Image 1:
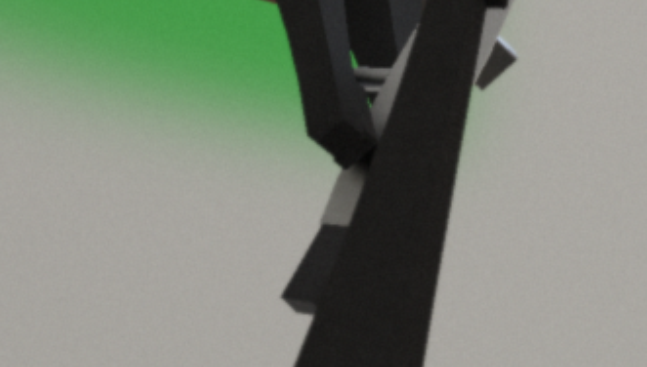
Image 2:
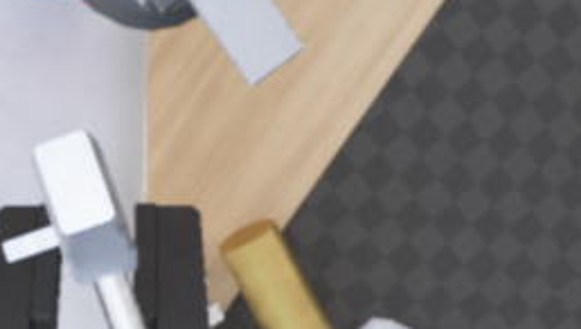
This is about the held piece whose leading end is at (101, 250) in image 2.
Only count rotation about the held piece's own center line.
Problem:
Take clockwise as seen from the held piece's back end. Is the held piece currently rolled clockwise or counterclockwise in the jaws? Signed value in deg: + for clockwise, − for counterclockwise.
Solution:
-19.4
